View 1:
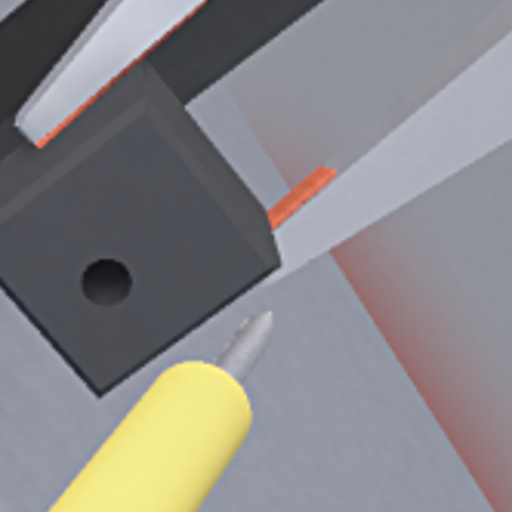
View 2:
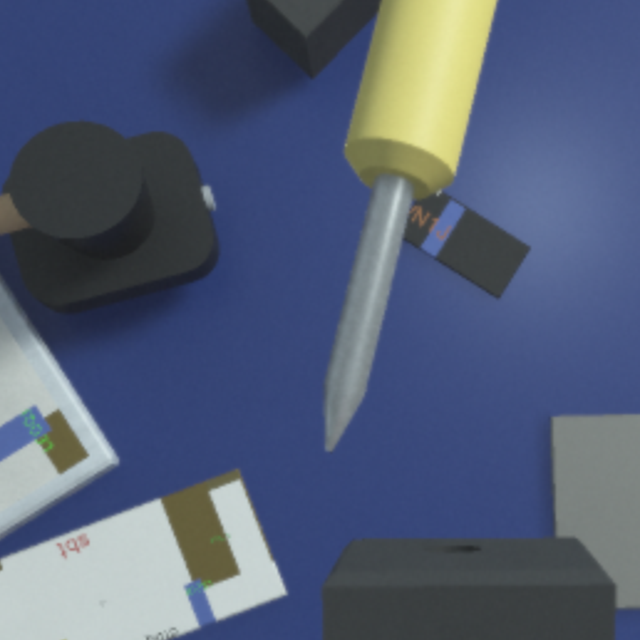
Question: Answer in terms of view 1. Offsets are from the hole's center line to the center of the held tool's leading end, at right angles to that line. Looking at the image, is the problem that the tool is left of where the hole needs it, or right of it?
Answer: It's right of it.
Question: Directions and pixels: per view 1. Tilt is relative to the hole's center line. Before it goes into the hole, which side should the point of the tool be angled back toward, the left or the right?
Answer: It should be angled back toward the left.
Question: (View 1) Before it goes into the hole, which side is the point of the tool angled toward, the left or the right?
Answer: It's angled toward the right.
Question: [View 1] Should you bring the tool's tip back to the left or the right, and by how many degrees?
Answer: The left, 20°
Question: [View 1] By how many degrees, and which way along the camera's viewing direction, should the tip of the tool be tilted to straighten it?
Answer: 5° toward the camera
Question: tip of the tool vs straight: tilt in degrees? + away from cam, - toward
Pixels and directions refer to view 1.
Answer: +5°
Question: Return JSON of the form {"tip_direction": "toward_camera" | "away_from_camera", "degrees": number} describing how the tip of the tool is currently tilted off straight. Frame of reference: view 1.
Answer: {"tip_direction": "away_from_camera", "degrees": 5}
